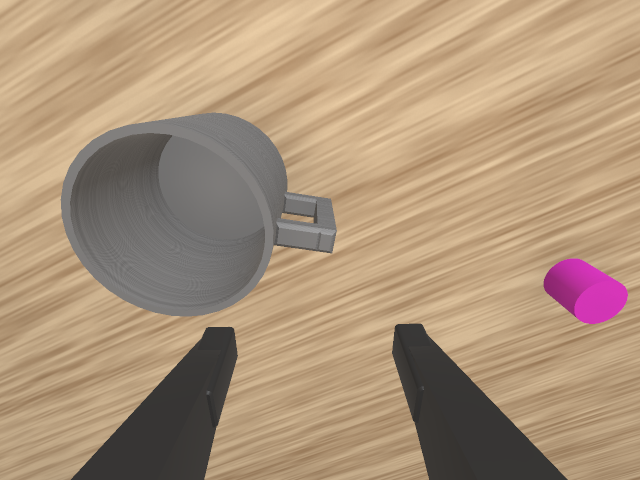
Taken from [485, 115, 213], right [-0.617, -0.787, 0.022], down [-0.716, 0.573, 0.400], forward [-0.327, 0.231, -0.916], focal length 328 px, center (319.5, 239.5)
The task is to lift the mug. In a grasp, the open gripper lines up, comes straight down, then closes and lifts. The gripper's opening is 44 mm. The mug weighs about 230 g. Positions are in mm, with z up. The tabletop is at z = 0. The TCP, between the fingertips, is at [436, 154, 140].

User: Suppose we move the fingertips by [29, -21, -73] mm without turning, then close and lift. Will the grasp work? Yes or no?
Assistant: No

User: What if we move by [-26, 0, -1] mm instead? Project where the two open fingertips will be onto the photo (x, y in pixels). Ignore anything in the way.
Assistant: [295, 391] and [437, 388]

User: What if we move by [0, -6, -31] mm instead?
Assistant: [266, 275] and [387, 273]

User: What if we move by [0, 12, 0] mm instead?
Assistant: [207, 362] and [359, 359]
